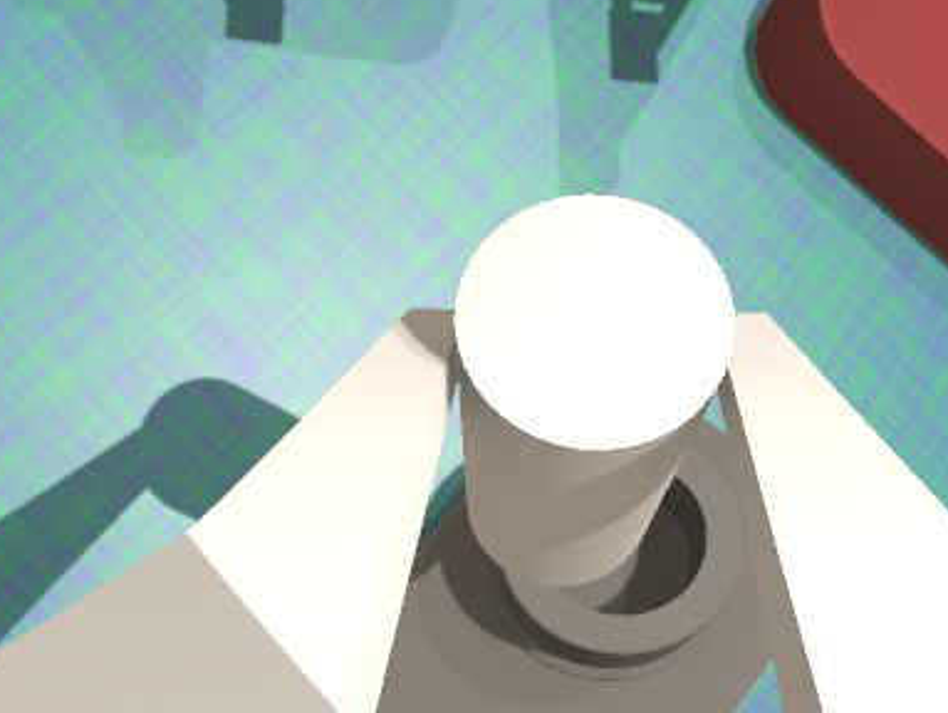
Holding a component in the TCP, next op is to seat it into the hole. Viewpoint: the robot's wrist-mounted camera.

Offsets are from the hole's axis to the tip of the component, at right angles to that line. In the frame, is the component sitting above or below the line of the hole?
Below
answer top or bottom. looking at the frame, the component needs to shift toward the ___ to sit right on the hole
top
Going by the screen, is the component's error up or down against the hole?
The error is down on the screen.
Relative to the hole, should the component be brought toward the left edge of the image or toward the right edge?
It should be brought toward the right edge.
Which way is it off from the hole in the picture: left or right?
Left
